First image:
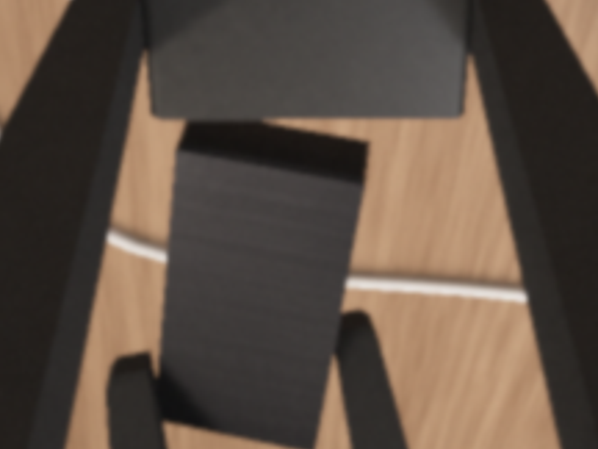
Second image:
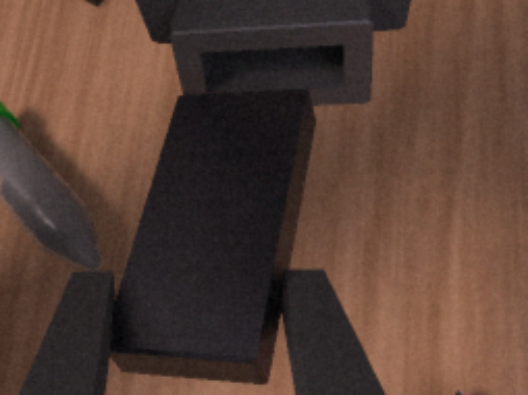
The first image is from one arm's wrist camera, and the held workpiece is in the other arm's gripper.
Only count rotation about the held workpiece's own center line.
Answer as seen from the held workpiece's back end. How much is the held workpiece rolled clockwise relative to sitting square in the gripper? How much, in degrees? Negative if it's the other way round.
-16
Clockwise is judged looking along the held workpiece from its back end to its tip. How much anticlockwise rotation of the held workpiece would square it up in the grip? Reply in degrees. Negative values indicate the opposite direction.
-16
